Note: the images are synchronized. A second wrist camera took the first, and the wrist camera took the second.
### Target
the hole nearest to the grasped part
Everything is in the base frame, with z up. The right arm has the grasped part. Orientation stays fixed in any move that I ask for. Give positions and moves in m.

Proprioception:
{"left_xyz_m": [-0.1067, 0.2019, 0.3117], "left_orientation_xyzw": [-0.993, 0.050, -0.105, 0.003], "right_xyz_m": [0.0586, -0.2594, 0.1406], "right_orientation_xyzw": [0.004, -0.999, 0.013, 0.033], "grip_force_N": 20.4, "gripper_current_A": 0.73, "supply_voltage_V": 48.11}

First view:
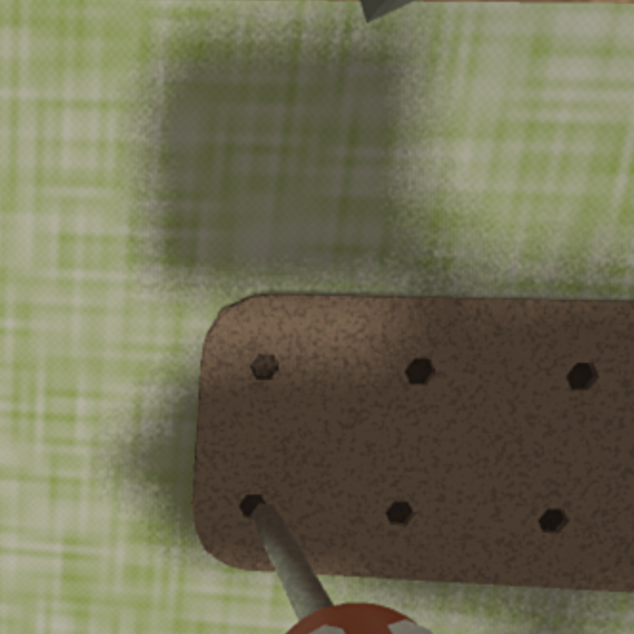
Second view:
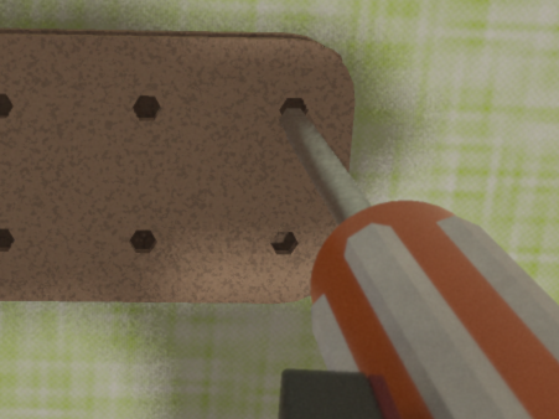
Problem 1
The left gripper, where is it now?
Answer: [-0.1067, 0.2019, 0.3117]

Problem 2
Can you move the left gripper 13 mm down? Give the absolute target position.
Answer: [-0.1067, 0.2019, 0.2987]
